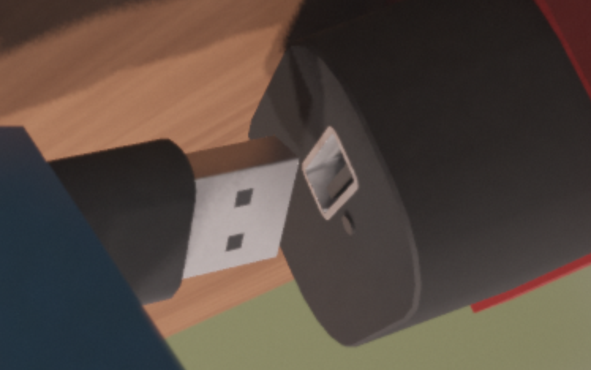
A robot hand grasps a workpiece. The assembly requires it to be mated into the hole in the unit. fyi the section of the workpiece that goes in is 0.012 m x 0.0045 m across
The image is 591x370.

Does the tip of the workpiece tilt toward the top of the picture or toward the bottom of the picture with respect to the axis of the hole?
Down
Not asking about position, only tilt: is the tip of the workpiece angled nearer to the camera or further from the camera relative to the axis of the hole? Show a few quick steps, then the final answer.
If it were straight, the workpiece would be seen about 75° from end-on
It's seen about 58° from end-on
Its rear end leans 75 - 58 = 17° nearer to the camera, so its tip points further from the camera
Final answer: Further
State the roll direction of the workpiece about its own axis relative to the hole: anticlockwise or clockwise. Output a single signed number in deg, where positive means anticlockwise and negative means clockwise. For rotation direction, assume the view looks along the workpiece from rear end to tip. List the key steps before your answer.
Across its tip, its midline runs from (266, 244) to (288, 145)
Matched to the hole, that would run from (249, 216) to (307, 174)
So it's rolled about 36° anticlockwise
Final answer: 36
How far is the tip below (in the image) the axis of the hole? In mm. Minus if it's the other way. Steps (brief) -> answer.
Tip at (276, 196), hole at (328, 175)
Gap along the axis ≈ 5.6 mm
Pushed straight in, it lands at (329, 177)
Its miss has a component of 2.1 px toward the bottom of the picture
Scale that way ≈ 10.05 px/mm
Offset = 2.1 / 10.05 = 0.2 mm
Final answer: 0.2
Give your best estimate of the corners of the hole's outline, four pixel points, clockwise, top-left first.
(333, 132), (355, 180), (324, 214), (305, 170)
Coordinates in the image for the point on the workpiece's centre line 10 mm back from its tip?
(188, 216)
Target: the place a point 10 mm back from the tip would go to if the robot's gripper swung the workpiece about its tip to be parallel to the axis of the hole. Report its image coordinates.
(182, 231)
